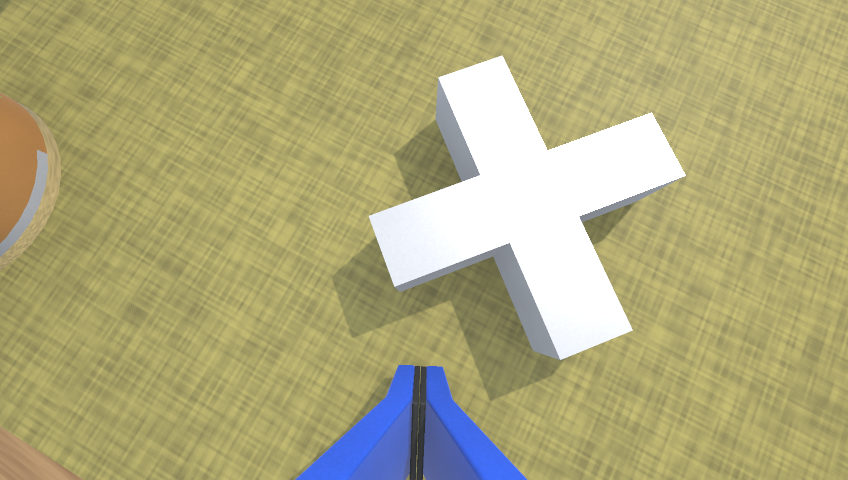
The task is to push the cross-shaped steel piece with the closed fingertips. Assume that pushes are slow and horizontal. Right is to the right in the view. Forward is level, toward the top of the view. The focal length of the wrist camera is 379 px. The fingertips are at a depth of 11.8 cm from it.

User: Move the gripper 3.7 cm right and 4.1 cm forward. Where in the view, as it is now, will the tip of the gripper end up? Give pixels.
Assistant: [531, 268]

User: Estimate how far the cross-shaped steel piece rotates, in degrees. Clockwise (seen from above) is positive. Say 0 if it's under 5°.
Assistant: -21

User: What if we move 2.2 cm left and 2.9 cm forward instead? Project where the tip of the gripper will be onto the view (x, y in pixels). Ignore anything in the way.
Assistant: [350, 304]

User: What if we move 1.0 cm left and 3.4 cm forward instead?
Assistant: [387, 291]

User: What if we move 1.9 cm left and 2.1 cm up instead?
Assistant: [345, 418]

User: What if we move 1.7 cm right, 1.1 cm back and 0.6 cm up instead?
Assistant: [478, 446]

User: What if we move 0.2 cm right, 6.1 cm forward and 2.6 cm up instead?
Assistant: [425, 185]
